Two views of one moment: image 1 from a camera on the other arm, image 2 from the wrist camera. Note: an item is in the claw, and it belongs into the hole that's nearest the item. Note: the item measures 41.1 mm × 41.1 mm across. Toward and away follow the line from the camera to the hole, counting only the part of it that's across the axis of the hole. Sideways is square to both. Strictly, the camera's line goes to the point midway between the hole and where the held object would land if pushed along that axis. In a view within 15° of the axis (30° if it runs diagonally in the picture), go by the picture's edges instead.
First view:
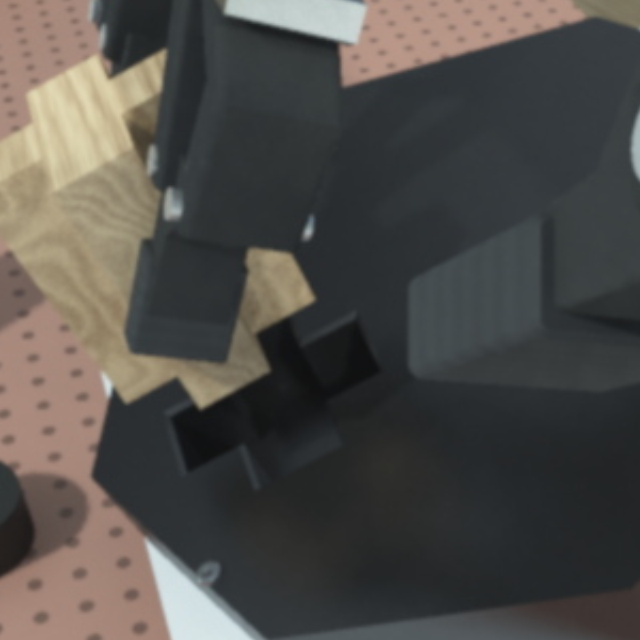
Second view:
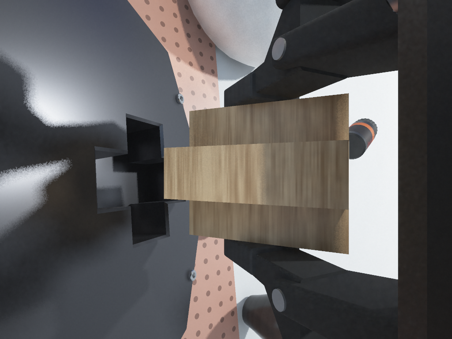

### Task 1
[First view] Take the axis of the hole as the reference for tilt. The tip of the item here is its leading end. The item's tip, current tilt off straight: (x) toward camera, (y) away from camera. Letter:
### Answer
x
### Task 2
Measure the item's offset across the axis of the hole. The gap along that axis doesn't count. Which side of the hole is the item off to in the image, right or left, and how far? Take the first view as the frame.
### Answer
Left, 3 mm
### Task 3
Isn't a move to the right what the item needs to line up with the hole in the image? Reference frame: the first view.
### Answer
Yes
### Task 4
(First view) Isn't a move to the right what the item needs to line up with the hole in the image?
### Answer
Yes
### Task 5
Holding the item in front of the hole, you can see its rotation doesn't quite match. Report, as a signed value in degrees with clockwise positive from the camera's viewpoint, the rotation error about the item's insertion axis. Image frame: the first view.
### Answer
-2 degrees
